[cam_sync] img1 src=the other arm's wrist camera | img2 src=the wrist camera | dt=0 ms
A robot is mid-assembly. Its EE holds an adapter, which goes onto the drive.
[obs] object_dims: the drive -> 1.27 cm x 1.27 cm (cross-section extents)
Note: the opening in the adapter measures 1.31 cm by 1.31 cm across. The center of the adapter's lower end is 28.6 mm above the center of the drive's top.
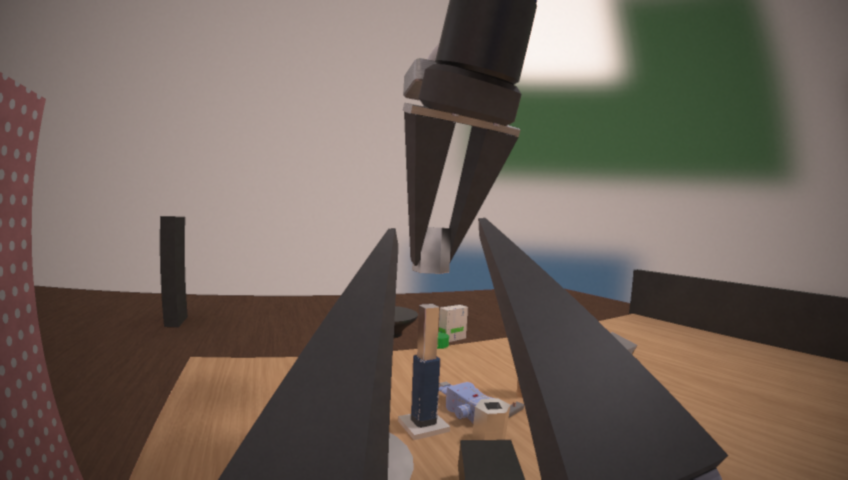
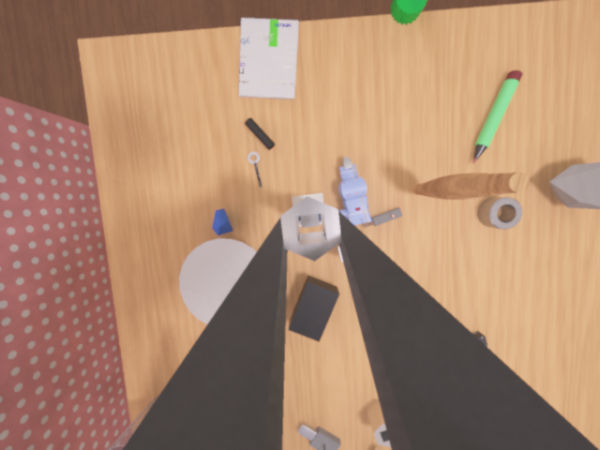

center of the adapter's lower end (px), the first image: [430, 271]
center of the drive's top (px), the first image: [429, 306]
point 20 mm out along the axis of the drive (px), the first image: [430, 282]
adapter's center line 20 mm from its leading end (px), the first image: [431, 246]
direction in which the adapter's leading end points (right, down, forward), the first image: [-0.04, 1.00, 0.04]
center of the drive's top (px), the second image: [309, 217]
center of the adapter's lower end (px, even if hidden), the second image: [310, 221]
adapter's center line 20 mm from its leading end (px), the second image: [310, 225]
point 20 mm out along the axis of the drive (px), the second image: [309, 220]
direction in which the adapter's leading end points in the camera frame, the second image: [0.03, -0.11, 0.99]
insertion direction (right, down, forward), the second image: [0.03, -0.11, 0.99]
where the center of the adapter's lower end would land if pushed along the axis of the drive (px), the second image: [309, 217]
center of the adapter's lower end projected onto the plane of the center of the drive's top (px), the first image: [429, 306]

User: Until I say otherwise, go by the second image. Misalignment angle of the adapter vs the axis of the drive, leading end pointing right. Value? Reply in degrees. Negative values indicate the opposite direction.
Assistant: 0

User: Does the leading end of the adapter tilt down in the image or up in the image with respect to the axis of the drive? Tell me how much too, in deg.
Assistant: 0°
